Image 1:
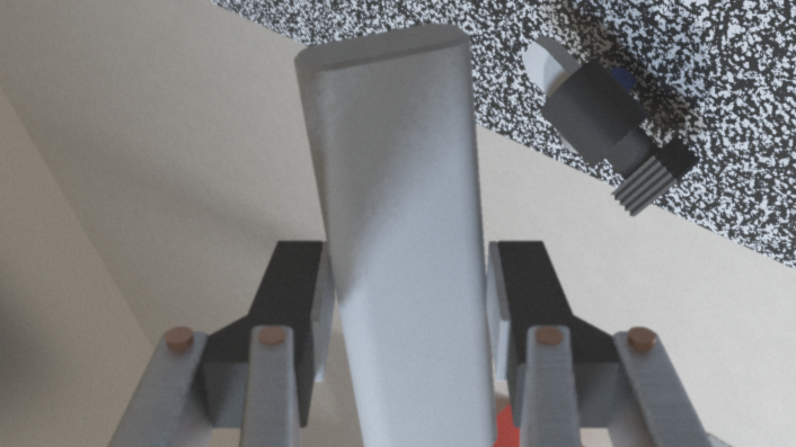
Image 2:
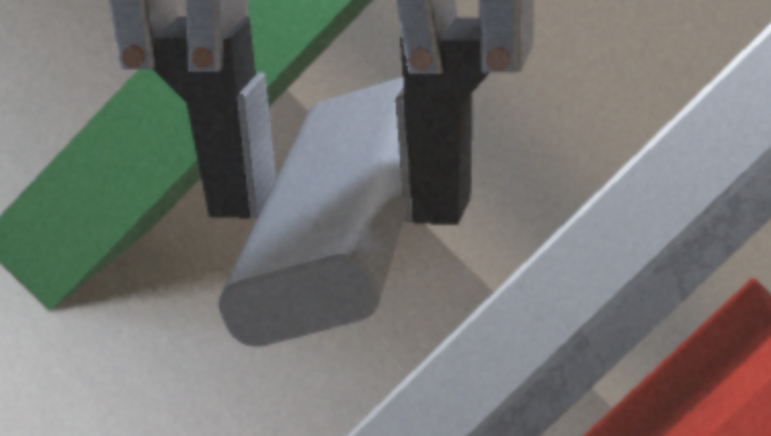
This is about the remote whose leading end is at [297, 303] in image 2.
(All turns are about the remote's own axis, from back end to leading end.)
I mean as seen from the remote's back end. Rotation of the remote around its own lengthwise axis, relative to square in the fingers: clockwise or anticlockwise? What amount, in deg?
clockwise, 16°
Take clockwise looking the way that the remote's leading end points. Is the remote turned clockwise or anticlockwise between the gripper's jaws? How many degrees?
clockwise, 16°
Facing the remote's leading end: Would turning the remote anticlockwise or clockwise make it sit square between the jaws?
clockwise
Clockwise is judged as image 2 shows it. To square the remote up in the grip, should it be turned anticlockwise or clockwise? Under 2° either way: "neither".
clockwise
